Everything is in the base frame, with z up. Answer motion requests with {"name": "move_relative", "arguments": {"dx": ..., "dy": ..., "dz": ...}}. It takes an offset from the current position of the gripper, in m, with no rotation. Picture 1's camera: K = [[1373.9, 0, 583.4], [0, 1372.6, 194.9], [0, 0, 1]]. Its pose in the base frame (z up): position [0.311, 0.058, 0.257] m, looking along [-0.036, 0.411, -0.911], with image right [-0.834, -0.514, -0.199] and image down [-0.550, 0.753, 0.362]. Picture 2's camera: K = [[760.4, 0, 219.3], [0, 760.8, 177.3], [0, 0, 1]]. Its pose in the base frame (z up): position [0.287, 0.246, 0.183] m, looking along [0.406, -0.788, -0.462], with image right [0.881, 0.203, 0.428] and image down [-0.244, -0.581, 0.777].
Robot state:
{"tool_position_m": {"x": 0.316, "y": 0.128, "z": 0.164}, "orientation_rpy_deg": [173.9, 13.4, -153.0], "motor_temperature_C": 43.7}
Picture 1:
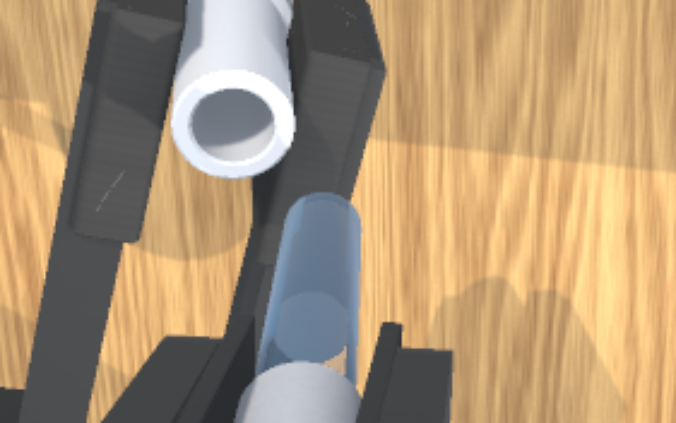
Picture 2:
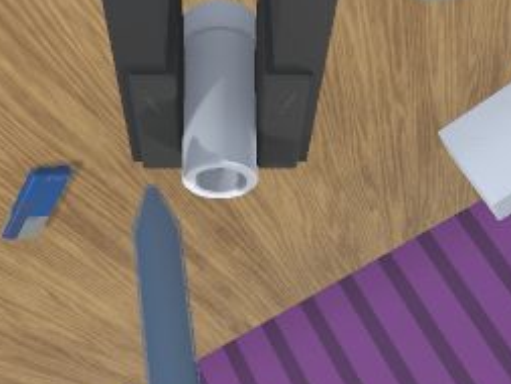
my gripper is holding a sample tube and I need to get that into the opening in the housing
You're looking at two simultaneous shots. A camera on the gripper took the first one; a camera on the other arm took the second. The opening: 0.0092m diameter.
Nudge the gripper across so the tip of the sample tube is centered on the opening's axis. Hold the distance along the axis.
{"name": "move_relative", "arguments": {"dx": 0.012, "dy": -0.003, "dz": 0.005}}
